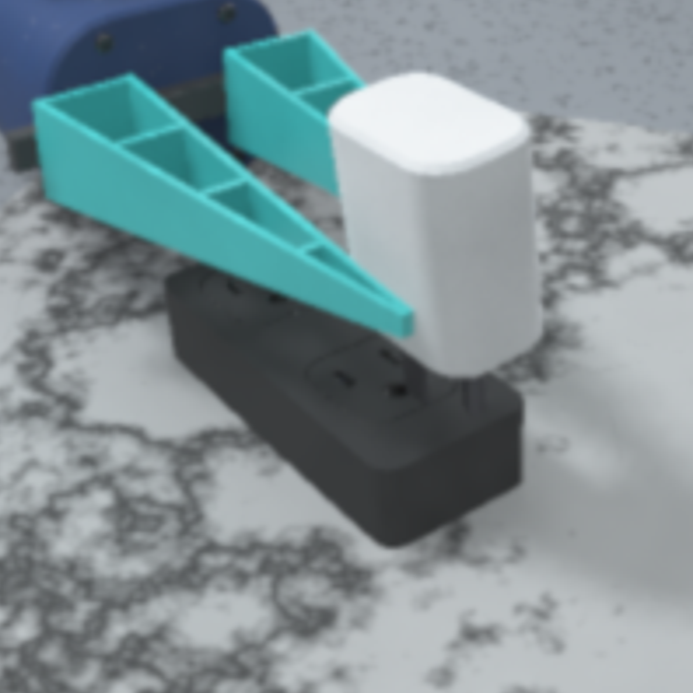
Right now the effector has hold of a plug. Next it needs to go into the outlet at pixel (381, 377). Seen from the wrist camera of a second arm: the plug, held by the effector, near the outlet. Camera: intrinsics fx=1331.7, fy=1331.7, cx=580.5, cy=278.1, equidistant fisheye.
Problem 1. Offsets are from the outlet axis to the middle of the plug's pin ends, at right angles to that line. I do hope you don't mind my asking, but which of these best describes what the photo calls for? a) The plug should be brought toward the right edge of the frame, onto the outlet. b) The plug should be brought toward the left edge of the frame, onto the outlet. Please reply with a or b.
b
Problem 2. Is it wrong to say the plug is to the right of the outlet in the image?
No
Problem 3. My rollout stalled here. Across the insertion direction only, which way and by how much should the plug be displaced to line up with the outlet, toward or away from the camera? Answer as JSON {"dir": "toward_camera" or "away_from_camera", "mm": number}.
{"dir": "away_from_camera", "mm": 22}
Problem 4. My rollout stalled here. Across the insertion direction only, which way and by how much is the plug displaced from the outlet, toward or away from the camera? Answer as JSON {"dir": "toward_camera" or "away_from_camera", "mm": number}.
{"dir": "toward_camera", "mm": 22}
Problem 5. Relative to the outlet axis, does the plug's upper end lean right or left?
Left
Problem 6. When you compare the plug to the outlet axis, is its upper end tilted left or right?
Left
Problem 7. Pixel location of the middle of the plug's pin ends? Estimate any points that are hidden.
(458, 395)
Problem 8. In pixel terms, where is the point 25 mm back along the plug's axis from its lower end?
(446, 293)
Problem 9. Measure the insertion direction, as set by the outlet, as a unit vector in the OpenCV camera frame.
[-0.03, 0.86, 0.51]
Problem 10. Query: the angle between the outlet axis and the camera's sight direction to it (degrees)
55°
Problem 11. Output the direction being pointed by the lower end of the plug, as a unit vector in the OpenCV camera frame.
[0.04, 0.82, 0.57]
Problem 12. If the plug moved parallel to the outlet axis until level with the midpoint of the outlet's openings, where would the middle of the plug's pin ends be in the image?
(459, 436)
